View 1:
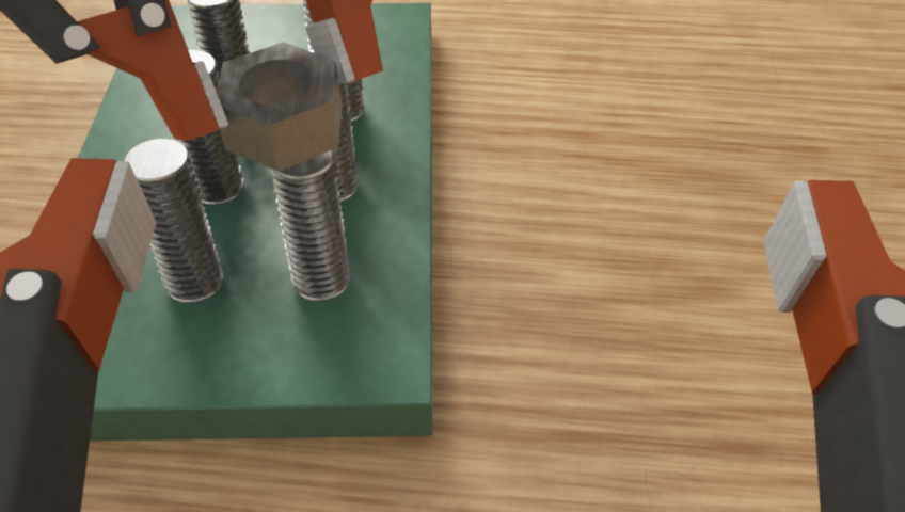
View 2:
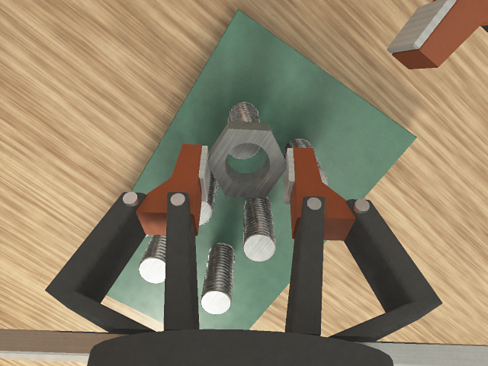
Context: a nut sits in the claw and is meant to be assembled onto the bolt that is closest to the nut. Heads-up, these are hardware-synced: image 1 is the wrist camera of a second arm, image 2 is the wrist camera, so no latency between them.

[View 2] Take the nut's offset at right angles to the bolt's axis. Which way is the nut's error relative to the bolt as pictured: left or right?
Right
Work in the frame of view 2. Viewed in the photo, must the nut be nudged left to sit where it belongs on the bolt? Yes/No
Yes
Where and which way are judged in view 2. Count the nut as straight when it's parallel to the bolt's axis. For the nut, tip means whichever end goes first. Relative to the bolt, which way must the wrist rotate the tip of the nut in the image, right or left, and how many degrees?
Right, 2 degrees
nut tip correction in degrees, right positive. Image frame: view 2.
2
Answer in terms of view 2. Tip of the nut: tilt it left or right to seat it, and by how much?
Right by 2°
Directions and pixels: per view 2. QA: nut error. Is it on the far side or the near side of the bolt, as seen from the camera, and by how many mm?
Far side, 2.5 mm
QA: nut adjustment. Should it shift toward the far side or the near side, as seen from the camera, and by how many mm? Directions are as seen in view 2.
Near side, 2.5 mm
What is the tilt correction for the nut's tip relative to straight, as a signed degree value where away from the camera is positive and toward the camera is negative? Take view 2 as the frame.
-2°
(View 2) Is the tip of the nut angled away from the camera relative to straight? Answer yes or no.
yes
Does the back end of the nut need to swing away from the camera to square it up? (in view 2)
Yes
